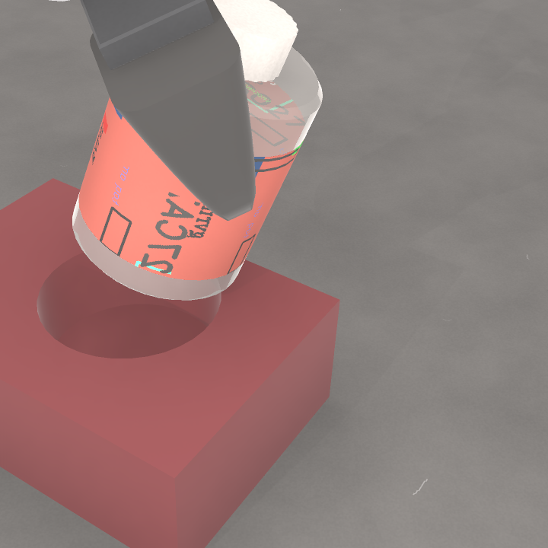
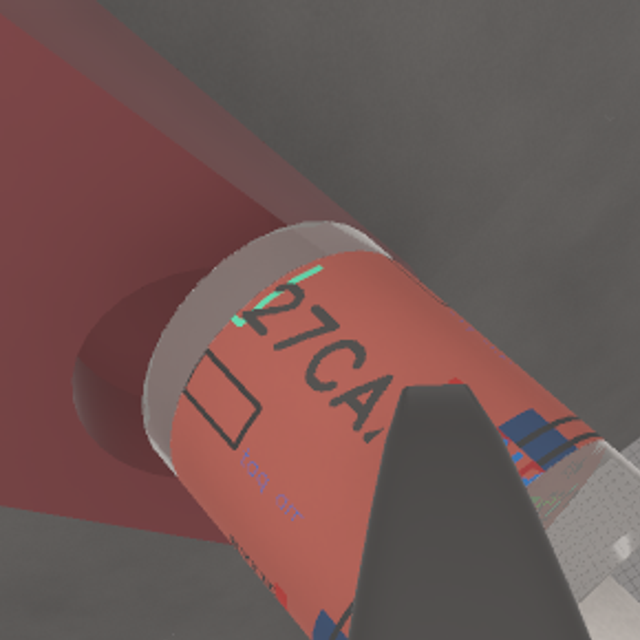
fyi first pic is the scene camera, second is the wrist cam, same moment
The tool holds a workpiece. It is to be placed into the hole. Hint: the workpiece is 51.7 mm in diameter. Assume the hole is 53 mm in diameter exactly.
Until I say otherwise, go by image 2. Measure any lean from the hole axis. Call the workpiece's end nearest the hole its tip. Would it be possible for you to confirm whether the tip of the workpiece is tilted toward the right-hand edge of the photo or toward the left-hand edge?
It is tilted toward the left-hand edge.

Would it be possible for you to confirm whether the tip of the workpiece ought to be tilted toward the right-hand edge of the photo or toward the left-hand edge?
It ought to be tilted toward the right-hand edge.

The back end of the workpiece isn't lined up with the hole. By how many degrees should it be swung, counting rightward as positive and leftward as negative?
-18°

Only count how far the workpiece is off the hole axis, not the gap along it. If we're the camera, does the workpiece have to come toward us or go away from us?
away from us

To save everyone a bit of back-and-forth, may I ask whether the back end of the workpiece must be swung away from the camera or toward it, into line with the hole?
Toward

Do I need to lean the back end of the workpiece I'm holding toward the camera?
Yes.

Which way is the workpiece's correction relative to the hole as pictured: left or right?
Left

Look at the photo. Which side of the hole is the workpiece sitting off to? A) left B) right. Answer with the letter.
B

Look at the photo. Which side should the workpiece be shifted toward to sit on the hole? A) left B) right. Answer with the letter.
A
